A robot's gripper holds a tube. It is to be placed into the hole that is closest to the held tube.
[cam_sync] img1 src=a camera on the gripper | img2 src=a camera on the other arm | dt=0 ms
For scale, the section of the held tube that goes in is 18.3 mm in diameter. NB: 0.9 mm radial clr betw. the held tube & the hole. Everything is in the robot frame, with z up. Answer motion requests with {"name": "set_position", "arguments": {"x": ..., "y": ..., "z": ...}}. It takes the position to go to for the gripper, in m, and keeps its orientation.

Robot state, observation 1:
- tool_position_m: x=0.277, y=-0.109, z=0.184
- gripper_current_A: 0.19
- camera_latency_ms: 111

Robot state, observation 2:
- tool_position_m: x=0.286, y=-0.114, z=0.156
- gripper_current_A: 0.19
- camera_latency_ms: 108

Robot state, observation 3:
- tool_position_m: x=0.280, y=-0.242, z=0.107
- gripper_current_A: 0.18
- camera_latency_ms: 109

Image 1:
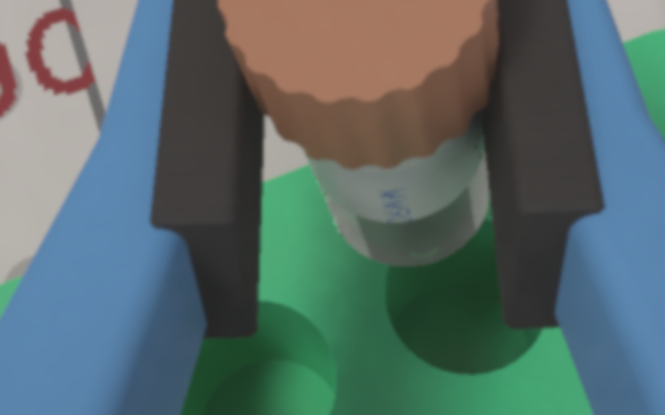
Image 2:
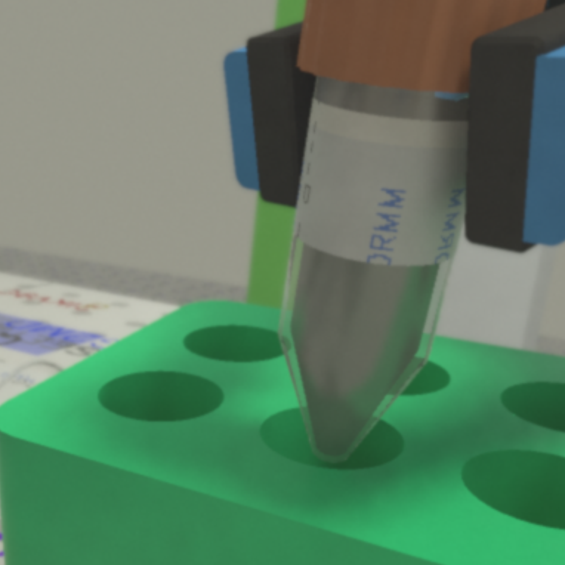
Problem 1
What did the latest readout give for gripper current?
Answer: 0.18 A
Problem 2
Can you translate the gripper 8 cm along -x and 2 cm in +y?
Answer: {"name": "set_position", "arguments": {"x": 0.200, "y": -0.222, "z": 0.107}}
